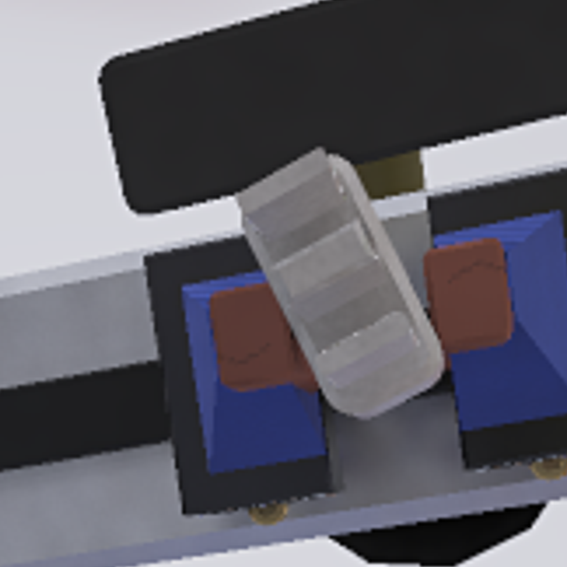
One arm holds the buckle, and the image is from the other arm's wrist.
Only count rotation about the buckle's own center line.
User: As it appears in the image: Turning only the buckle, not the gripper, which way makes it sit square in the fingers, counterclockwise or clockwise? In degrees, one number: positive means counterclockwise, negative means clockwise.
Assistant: -18
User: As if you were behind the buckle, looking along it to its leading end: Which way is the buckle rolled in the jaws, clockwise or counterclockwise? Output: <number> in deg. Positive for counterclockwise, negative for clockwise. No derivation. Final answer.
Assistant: -18
